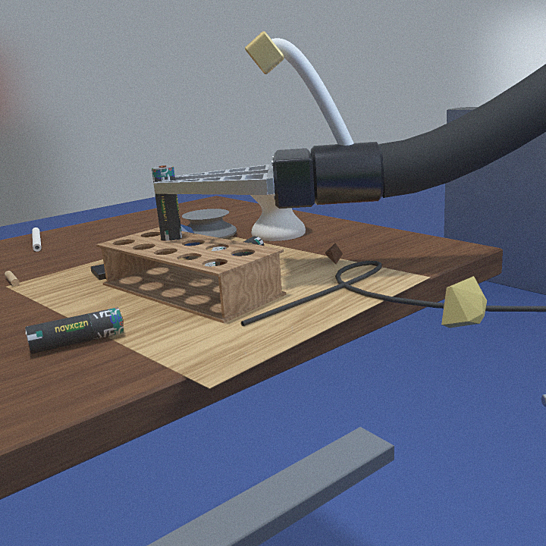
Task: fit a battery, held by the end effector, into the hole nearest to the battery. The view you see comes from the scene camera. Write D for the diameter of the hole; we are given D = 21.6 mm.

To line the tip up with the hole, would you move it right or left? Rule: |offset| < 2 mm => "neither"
neither
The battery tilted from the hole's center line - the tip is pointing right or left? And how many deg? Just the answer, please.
0.2 degrees right
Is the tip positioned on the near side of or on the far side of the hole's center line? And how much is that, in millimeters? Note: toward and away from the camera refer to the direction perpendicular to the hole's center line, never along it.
Unclear from this view: probably between 11.0 mm to the near side and 7.0 mm to the far side. I'd look again from closer, or from another side.
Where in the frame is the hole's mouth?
[171, 238]
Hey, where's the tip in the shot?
[171, 238]
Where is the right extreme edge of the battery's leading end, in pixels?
[182, 237]
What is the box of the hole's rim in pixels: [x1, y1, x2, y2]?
[160, 235, 182, 241]
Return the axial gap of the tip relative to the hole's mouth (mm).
0.2
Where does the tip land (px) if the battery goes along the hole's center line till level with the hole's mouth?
[171, 238]
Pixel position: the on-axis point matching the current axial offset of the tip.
[171, 238]
